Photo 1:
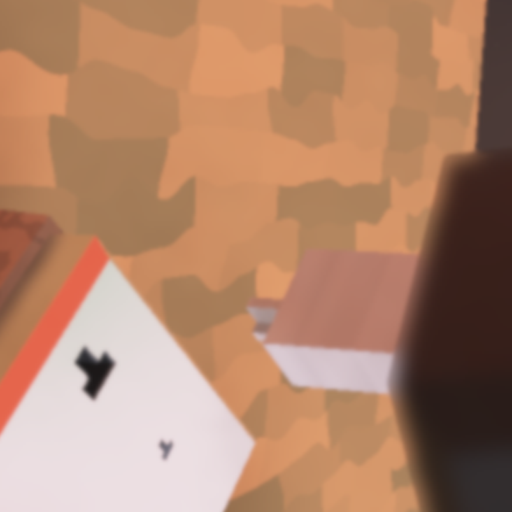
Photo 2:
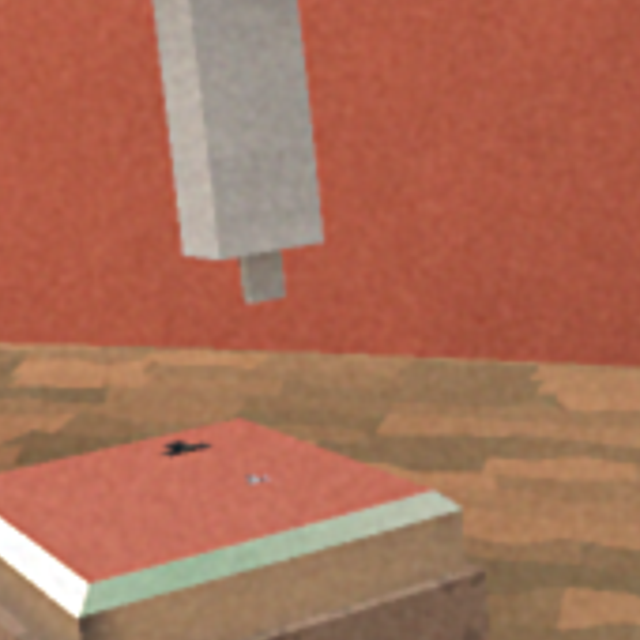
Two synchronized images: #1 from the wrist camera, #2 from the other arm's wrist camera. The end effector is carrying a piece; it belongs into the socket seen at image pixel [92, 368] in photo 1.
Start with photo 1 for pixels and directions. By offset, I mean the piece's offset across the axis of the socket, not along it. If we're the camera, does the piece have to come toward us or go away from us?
toward us
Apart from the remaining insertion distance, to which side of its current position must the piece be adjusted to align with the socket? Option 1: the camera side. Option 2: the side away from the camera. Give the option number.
1
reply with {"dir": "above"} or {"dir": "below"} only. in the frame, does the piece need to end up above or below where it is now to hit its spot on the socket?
{"dir": "below"}
